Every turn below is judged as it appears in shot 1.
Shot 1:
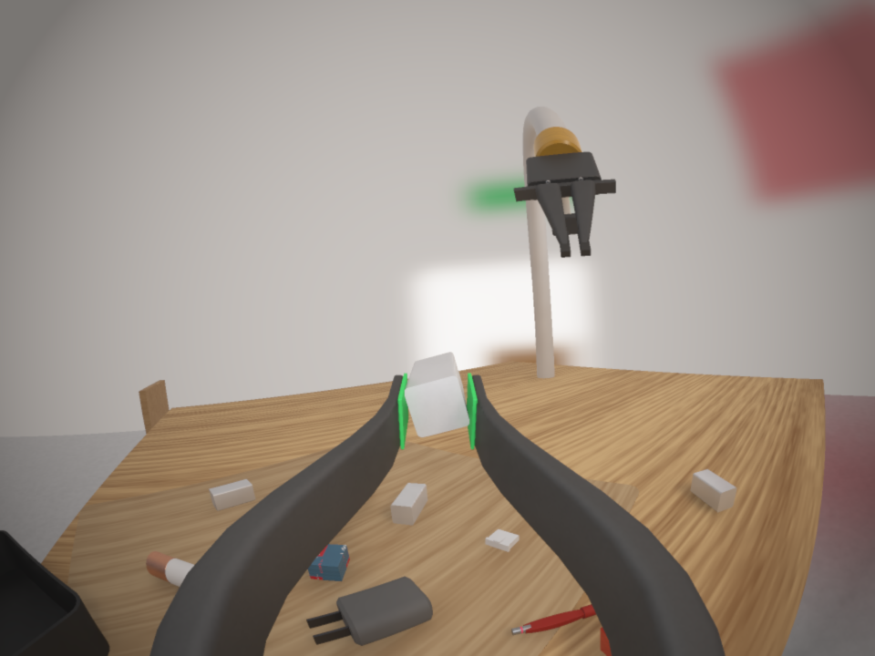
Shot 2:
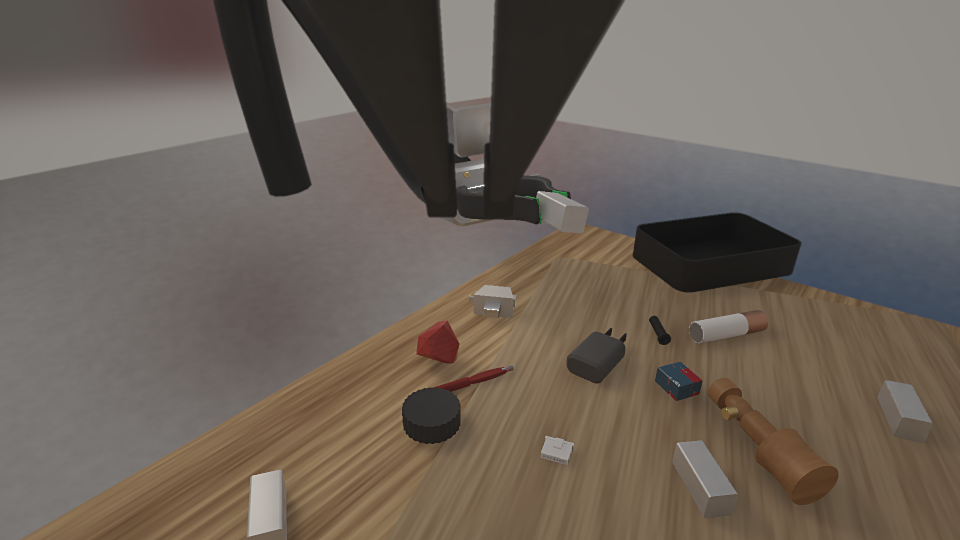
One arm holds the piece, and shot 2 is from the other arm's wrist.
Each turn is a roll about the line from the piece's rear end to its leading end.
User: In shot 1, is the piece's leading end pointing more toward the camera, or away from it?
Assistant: away
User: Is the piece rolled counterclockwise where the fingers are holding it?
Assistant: yes
